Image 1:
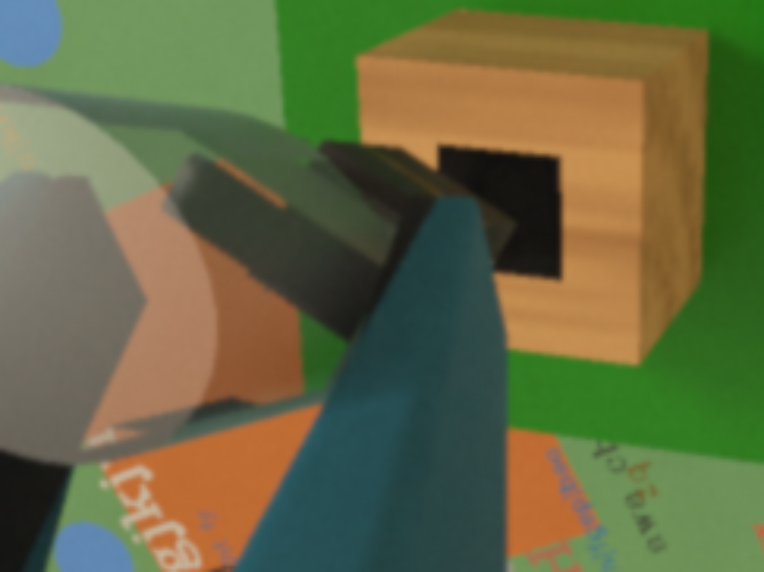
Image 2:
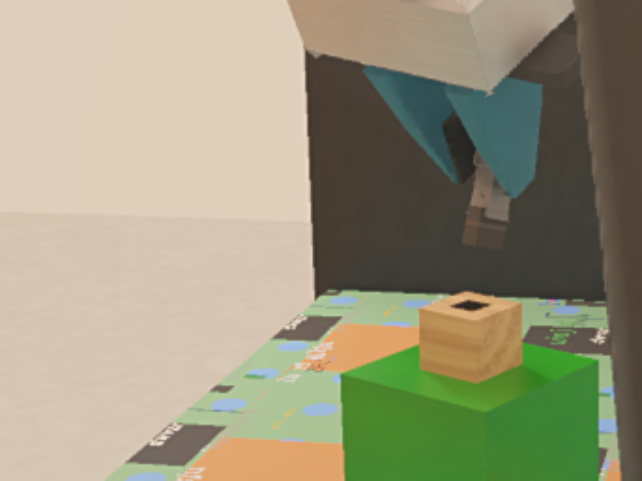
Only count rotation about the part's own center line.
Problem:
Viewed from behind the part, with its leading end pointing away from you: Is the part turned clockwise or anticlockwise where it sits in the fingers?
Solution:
clockwise
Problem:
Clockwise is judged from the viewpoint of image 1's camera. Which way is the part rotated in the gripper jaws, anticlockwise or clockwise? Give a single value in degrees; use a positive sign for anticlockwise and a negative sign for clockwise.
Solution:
-29
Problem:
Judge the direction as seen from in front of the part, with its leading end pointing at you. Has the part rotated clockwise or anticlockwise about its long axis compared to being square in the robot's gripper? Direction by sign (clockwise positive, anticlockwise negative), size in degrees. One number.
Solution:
-29
